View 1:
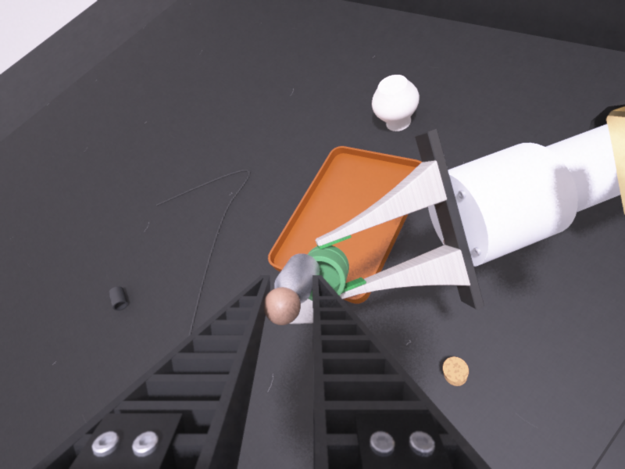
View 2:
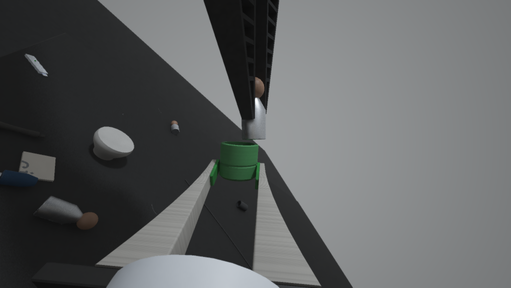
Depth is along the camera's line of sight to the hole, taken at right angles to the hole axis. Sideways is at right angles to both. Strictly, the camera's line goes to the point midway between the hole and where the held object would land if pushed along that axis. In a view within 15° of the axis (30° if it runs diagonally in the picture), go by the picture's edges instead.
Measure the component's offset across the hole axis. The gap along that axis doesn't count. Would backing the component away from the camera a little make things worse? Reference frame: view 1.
No

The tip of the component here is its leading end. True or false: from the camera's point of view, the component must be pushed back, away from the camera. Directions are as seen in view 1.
True

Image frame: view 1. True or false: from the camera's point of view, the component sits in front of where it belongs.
True

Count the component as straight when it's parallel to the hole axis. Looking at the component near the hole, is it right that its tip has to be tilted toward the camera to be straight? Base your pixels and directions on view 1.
No

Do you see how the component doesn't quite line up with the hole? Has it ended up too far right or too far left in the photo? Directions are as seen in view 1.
It's ended up too far left.

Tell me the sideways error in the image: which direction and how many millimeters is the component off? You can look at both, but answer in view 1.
Left, 10.7 mm

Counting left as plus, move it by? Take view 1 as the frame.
-10.7 mm
